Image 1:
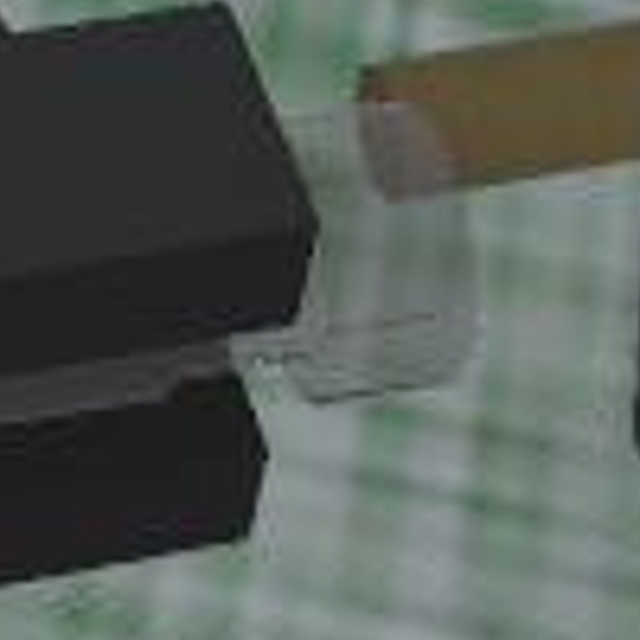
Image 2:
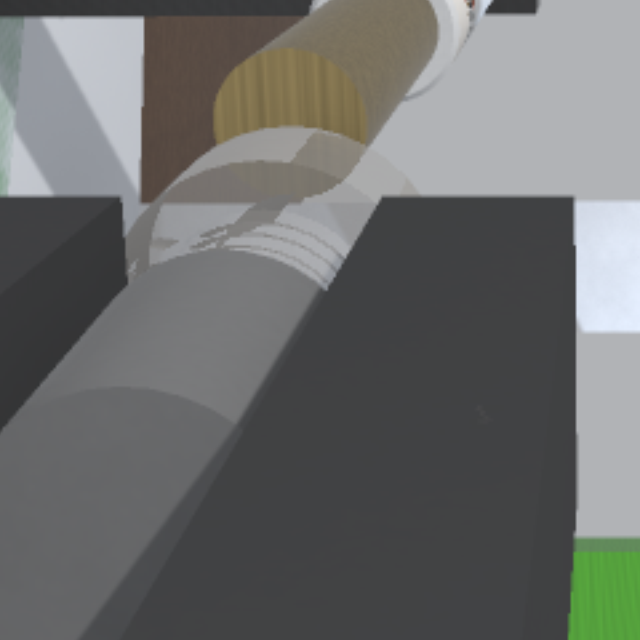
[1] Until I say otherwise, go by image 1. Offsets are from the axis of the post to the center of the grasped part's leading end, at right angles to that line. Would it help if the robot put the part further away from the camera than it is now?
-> Yes
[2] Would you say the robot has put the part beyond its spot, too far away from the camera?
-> No
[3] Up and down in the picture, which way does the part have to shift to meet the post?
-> Up
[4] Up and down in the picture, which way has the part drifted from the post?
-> Down
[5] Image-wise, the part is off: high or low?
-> Low
